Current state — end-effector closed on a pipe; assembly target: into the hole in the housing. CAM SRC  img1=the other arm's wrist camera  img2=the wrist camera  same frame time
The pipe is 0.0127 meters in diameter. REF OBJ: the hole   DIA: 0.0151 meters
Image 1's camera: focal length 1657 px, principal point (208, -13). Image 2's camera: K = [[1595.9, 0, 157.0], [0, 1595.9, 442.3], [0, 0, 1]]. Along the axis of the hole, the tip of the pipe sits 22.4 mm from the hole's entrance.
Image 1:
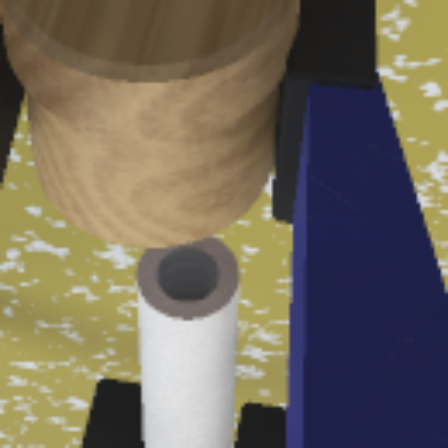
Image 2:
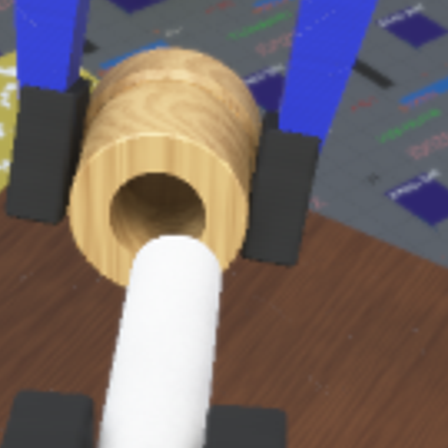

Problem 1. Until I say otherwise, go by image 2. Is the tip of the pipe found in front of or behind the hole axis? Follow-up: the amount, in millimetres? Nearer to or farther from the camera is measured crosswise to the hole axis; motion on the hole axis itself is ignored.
2.7 mm in front

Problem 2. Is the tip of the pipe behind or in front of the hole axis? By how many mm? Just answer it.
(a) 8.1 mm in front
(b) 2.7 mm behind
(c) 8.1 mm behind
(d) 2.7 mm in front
d

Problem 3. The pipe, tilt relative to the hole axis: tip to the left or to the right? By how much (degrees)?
0°

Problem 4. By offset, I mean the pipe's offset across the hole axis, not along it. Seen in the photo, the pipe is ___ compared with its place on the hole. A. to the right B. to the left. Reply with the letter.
A
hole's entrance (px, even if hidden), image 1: (154, 146)
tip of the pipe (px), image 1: (188, 274)
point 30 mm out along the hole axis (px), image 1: (158, 286)
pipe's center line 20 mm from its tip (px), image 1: (188, 355)
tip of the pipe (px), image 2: (176, 275)
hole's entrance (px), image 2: (157, 217)
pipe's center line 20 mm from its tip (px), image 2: (165, 348)
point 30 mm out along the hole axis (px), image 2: (140, 314)
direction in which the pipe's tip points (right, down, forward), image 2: [0.08, -0.56, 0.82]
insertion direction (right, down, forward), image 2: [0.08, -0.56, 0.82]
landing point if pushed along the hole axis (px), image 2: (186, 205)
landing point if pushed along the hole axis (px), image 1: (187, 168)
